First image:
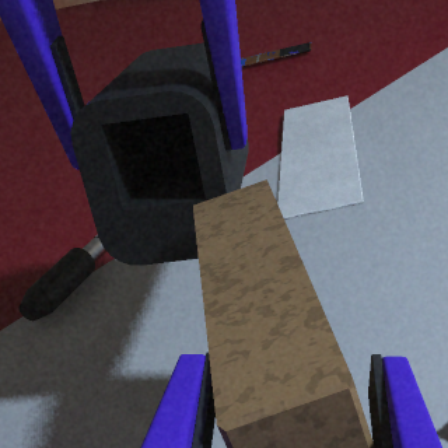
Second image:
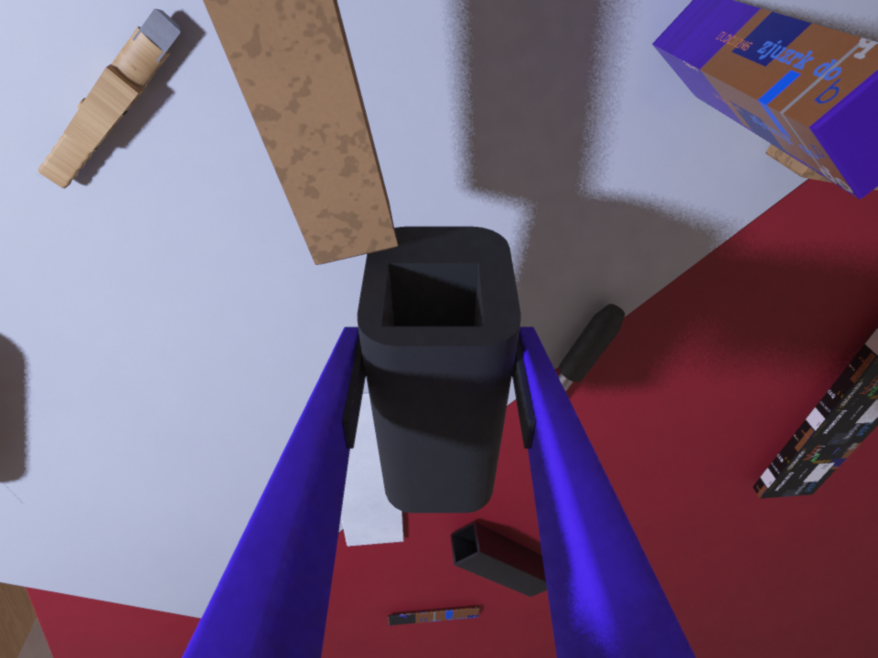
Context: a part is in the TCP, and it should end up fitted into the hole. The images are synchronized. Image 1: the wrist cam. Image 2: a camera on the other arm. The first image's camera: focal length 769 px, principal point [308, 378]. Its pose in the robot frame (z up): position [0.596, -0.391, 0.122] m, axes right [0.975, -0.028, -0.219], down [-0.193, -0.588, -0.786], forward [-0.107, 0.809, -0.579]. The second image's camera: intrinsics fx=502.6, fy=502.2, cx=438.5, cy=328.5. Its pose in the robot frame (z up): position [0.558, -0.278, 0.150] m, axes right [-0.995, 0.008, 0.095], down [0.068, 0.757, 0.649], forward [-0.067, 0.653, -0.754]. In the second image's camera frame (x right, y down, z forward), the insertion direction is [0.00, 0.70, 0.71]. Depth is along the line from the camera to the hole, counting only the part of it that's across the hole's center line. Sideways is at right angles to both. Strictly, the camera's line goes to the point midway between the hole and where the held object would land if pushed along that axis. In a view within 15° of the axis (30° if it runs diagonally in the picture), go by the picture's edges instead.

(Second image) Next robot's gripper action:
Swing the part's rear end 9° to the right, pivoting on its tip. Roll it 10° clockwise, as seen from its rear end. Shift the part 16 mm to the right and 19 mm nearer to the camera. Then slide it straight in.
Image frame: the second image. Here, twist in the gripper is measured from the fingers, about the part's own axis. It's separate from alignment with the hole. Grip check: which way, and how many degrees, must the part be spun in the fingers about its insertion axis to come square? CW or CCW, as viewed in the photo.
CW 18°
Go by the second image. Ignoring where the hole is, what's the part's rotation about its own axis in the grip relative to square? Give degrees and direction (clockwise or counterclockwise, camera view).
18° counterclockwise
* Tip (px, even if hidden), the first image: [242, 227]
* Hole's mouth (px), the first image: [154, 163]
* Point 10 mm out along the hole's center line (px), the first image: [147, 175]
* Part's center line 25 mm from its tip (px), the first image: [252, 264]
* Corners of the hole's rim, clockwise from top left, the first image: [100, 124], [188, 112], [205, 199], [123, 210]
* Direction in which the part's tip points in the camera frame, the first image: [-0.16, -0.49, 0.86]
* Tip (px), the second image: [355, 234]
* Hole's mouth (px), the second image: [433, 292]
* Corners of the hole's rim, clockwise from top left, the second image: [388, 263], [478, 263], [484, 326], [381, 326]
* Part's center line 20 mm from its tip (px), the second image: [328, 154]
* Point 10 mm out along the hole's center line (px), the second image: [432, 254]
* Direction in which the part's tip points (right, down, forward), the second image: [0.15, 0.68, 0.71]
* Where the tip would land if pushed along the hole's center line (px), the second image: [356, 244]
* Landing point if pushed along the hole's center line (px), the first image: [243, 223]
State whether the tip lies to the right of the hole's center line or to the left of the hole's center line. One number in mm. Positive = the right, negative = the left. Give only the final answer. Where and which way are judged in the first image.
24
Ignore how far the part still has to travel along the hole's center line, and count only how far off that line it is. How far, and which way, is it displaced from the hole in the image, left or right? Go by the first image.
24 mm right
